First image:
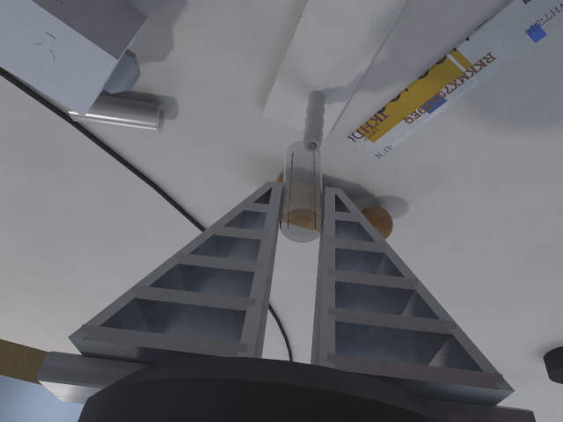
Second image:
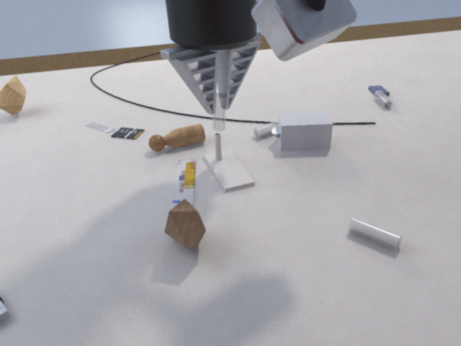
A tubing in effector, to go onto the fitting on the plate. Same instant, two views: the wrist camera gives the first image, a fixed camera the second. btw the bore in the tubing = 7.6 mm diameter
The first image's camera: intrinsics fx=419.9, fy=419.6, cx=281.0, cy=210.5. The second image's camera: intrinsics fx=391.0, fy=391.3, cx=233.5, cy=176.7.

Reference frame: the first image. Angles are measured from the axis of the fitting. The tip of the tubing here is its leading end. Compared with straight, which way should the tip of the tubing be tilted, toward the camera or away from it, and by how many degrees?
Toward the camera, 10.4°

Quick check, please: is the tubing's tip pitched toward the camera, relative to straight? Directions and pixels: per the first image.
No

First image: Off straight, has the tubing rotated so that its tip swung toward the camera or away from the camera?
Away from the camera

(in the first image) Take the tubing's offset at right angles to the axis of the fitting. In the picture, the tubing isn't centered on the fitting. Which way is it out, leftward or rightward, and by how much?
Leftward, 2.7 mm

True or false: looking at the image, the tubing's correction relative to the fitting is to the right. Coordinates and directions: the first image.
True

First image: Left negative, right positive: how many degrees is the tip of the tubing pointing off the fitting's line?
-3.0°

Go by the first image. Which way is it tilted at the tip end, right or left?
left
